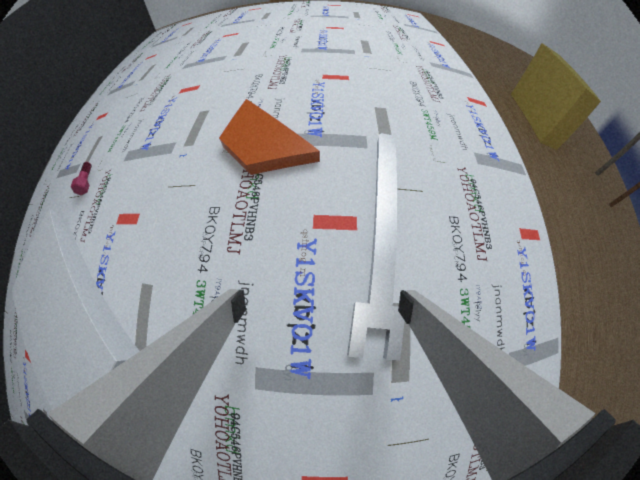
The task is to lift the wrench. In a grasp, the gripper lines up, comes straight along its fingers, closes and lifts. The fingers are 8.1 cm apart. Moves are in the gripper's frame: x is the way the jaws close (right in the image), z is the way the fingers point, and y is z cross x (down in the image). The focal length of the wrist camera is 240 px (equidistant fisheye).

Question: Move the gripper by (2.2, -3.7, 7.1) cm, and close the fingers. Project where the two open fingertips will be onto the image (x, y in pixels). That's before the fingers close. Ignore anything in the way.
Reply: (298, 218) and (400, 219)

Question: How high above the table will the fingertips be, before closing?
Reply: 0.8 cm

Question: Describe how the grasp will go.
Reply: It's held firmly, and lifts cleanly.
